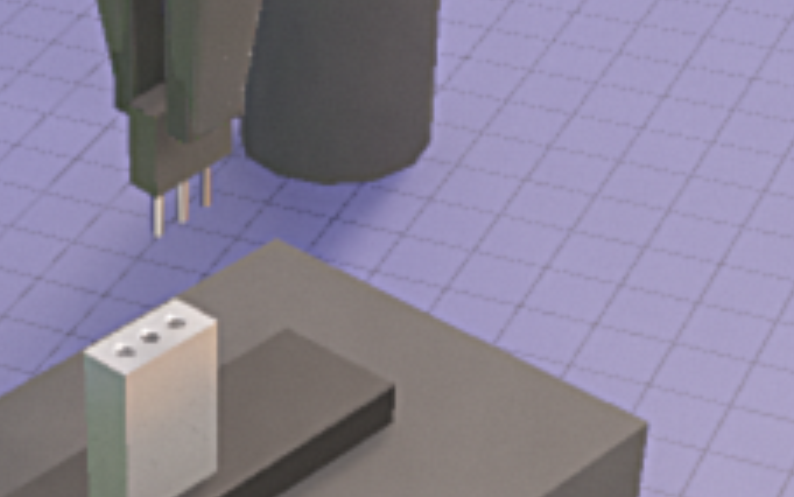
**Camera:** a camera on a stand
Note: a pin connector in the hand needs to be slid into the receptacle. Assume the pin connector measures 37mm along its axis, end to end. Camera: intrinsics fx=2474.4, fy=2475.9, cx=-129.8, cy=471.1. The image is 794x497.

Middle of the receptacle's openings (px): [150, 336]
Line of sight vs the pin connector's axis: 53°
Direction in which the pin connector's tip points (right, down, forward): [0.09, 0.74, 0.67]
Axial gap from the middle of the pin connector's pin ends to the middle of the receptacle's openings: 9.4 mm
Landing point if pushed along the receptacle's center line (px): [182, 251]
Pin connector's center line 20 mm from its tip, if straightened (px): [181, 144]
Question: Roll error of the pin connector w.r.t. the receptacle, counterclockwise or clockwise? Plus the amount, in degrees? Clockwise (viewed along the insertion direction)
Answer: 0°
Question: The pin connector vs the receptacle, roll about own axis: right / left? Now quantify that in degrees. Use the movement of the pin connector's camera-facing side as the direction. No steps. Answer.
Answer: 0°
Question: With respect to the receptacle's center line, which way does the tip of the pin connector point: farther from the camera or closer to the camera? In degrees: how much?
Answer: Farther, 5°
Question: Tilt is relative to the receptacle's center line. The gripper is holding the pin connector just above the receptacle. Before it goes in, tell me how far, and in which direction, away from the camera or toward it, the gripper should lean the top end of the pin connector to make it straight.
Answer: 5 degrees, away from the camera
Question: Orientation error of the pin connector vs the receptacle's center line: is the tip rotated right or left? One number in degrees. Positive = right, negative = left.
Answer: 0
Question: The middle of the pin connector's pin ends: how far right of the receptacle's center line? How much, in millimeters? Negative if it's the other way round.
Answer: 7.5
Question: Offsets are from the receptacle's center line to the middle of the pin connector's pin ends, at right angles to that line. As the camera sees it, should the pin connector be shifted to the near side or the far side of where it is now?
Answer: the near side
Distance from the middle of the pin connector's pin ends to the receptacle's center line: 36.4 mm
